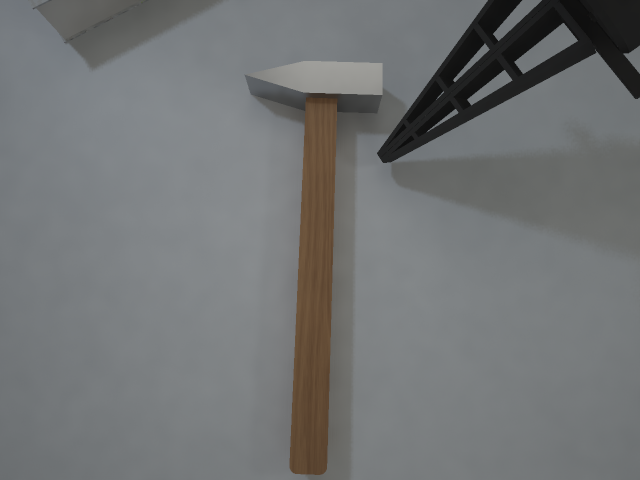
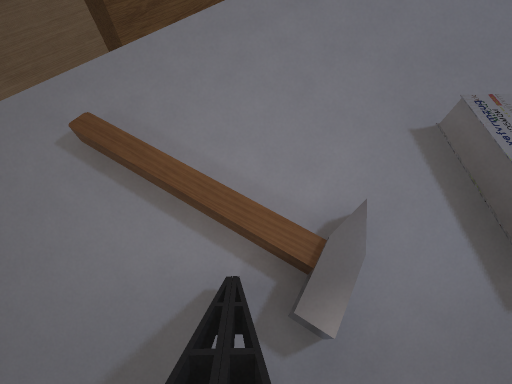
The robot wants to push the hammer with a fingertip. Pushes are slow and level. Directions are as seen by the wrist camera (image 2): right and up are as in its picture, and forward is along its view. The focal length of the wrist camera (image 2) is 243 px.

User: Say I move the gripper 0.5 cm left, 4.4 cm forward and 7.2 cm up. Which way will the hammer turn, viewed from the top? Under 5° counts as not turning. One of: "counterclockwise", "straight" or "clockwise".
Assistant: clockwise

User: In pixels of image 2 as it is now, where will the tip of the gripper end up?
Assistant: (231, 173)

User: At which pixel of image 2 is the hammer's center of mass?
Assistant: (307, 255)
